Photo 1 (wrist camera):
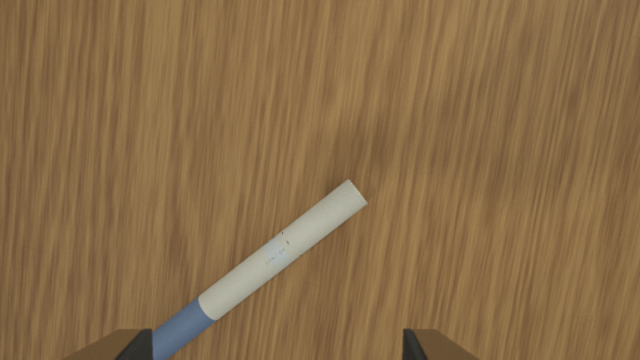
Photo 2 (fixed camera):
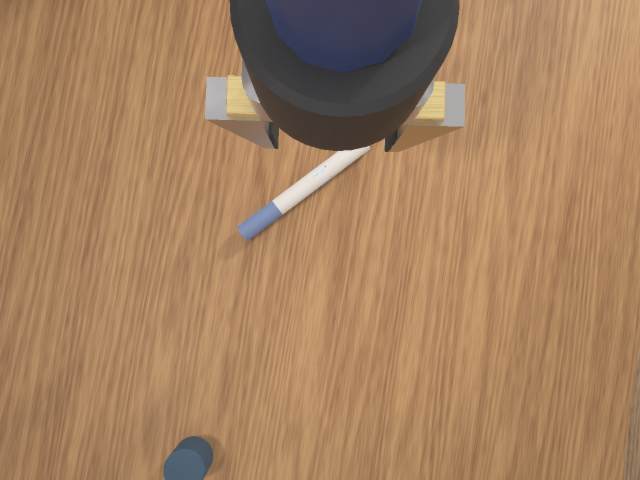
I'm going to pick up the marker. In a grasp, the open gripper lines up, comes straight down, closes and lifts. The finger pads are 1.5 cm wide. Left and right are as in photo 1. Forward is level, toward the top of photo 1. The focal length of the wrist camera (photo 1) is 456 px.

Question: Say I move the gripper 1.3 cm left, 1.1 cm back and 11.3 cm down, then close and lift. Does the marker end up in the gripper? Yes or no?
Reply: Yes
